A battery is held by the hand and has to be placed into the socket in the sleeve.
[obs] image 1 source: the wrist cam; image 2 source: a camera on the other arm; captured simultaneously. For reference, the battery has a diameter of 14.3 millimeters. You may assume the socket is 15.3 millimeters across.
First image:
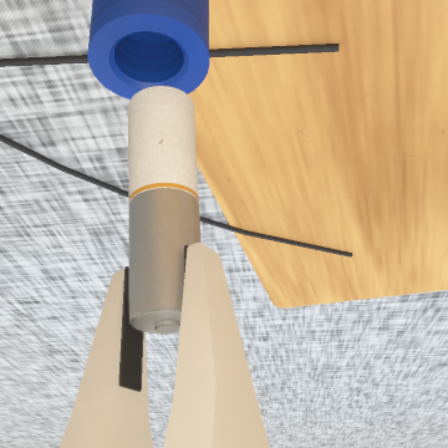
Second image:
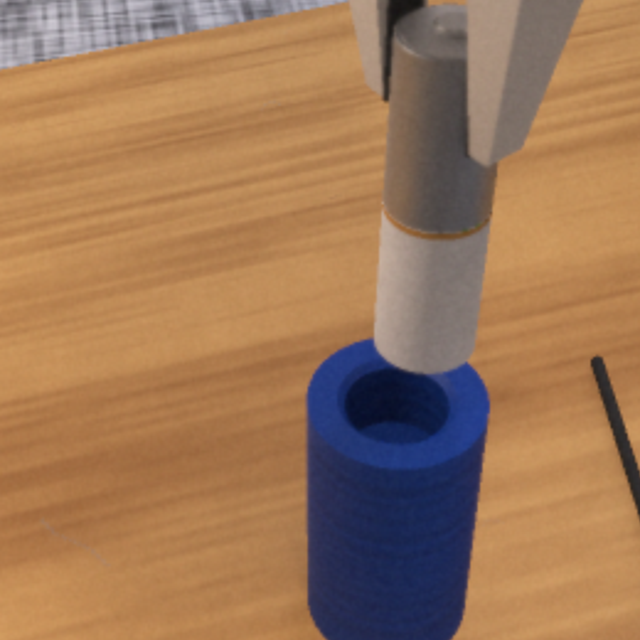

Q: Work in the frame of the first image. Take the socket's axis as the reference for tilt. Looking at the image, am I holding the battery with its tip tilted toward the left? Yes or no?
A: Yes
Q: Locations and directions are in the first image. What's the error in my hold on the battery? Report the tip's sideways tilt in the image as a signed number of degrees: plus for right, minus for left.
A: -3°
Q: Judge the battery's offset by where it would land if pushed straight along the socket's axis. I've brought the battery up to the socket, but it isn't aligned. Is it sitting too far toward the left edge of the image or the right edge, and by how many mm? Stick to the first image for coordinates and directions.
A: The right edge, 3.0 mm
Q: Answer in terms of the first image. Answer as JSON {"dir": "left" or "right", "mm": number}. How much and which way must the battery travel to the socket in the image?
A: {"dir": "left", "mm": 3.0}
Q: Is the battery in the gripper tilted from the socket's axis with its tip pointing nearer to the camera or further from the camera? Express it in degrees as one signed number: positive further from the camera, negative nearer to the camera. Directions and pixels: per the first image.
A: -1
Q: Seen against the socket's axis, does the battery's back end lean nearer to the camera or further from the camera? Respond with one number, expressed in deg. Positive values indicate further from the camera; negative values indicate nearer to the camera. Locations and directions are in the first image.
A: 1
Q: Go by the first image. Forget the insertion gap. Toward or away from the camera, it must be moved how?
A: Toward the camera
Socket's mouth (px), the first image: (149, 62)
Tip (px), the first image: (161, 106)
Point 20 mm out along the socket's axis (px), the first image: (145, 136)
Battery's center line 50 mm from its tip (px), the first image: (167, 323)
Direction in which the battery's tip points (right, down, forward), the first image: [-0.05, -0.92, 0.38]
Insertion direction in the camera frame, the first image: [0.00, -0.91, 0.40]
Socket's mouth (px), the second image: (397, 399)
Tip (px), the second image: (424, 341)
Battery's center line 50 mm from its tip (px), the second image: (454, 30)
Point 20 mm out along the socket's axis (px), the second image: (403, 299)
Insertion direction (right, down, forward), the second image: [0.06, 0.73, 0.68]
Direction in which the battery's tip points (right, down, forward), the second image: [0.04, 0.76, 0.65]
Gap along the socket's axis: 9.2 mm
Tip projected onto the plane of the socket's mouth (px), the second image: (420, 386)
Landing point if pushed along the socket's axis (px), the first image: (162, 73)
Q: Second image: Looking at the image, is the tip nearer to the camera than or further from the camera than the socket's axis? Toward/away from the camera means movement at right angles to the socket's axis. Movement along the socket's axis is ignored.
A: Further
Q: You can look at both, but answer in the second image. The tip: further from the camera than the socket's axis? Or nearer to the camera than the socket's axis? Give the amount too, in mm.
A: Further, 3.1 mm
